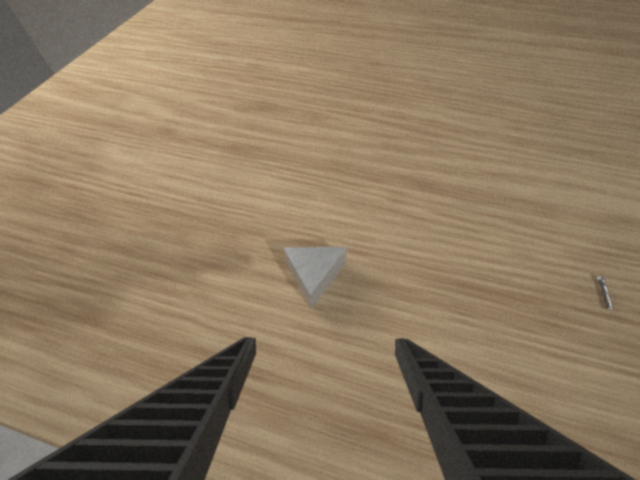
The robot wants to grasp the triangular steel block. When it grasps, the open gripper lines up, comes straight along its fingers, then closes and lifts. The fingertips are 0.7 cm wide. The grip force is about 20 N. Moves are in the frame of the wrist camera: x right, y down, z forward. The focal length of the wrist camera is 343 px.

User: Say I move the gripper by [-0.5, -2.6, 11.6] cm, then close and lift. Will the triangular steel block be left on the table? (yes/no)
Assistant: yes

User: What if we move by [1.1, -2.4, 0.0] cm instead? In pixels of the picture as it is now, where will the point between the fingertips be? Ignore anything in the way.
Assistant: [355, 280]

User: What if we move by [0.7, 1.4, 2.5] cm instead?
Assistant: [340, 360]
